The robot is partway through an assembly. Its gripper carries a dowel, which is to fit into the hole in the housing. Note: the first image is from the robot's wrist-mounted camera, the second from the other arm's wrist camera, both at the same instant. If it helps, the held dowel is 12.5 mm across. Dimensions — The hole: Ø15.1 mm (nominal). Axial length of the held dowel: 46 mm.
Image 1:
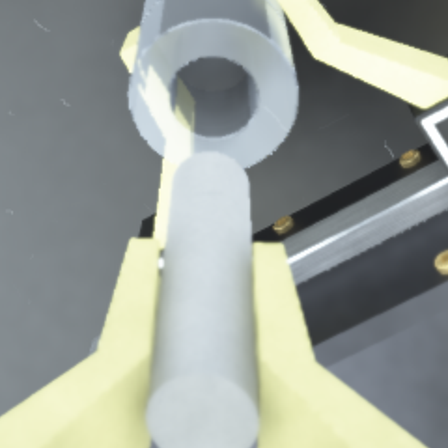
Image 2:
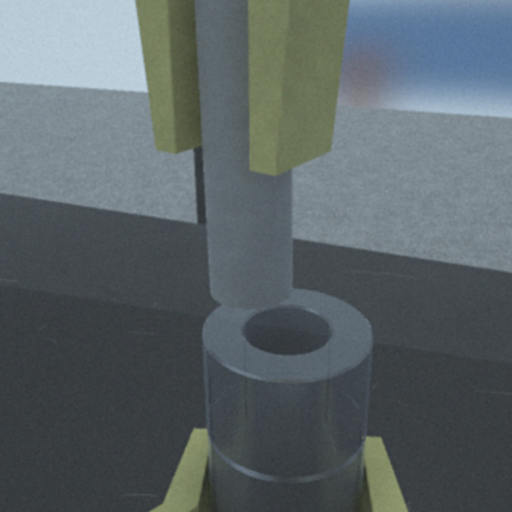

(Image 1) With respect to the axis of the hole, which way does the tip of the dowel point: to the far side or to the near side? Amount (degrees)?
0°

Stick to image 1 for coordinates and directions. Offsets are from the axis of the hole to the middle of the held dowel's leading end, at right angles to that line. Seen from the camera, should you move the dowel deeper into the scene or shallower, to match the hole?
Shallower

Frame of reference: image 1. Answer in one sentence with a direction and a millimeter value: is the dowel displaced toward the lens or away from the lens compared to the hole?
It is displaced 9.4 mm away from the lens.

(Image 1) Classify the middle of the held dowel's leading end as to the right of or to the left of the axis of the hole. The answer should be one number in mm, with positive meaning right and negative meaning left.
-0.5
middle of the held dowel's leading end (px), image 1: (209, 186)
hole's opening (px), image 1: (213, 98)
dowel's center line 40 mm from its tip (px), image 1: (203, 379)
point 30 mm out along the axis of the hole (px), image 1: (213, 201)
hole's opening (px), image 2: (287, 328)
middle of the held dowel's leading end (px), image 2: (251, 288)
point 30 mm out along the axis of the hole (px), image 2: (288, 159)
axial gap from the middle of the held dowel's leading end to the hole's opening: 11.7 mm
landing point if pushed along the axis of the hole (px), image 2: (252, 353)
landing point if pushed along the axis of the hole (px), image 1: (210, 148)
